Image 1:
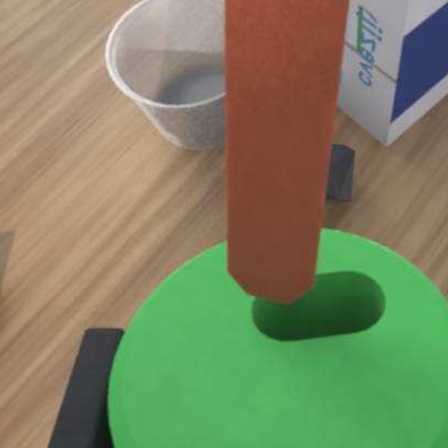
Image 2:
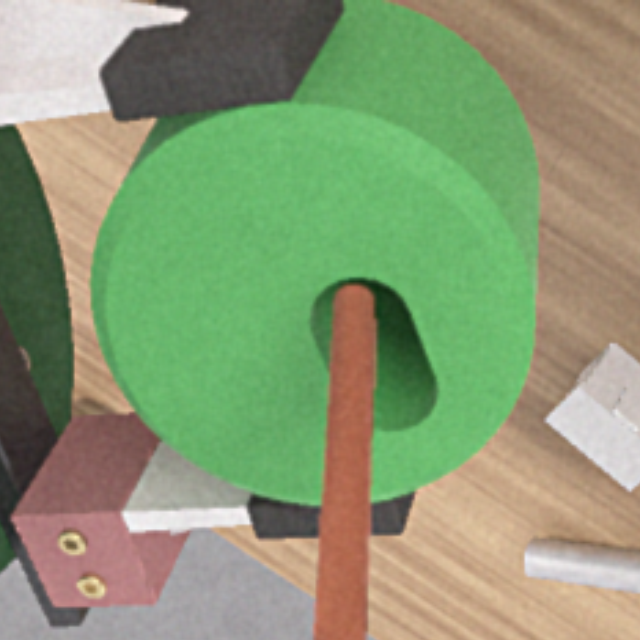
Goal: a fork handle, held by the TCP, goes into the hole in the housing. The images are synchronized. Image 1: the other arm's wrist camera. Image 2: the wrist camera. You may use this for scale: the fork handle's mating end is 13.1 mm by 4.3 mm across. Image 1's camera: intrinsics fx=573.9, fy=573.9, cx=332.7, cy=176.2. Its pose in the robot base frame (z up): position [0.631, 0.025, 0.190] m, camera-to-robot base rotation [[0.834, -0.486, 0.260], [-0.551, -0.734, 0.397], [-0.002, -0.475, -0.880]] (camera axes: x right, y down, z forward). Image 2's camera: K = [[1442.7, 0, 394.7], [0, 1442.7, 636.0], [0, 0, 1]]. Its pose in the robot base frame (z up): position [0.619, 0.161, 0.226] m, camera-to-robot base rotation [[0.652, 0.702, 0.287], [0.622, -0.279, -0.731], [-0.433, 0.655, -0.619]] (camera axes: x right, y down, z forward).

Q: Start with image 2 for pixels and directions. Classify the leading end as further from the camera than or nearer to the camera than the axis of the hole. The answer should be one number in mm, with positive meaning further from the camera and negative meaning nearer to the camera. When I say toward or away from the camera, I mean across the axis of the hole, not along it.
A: -6.6
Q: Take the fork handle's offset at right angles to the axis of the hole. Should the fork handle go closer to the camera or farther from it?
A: Farther
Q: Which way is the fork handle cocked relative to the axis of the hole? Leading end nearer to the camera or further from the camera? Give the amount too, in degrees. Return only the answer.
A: 5° nearer
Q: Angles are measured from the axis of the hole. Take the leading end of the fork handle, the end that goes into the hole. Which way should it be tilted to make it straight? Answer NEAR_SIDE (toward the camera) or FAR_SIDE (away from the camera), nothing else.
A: FAR_SIDE
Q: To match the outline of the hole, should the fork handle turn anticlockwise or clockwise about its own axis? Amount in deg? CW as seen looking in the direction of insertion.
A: 20° anticlockwise
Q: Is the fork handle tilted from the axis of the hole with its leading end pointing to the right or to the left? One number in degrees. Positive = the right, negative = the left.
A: -6
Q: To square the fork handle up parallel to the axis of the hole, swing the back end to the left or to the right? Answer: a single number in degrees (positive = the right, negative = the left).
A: -6
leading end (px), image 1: (269, 293)
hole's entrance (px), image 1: (318, 304)
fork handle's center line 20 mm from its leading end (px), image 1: (275, 188)
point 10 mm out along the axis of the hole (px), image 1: (317, 261)
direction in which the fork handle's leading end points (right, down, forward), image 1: [-0.10, 0.79, 0.60]
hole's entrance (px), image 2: (374, 357)
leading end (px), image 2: (355, 315)
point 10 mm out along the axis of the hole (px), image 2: (365, 404)
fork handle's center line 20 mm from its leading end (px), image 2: (350, 430)
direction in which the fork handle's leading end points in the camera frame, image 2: [0.01, -0.73, 0.68]
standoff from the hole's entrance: 3.1 mm
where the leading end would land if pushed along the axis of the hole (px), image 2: (358, 301)
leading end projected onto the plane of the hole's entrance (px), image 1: (271, 305)
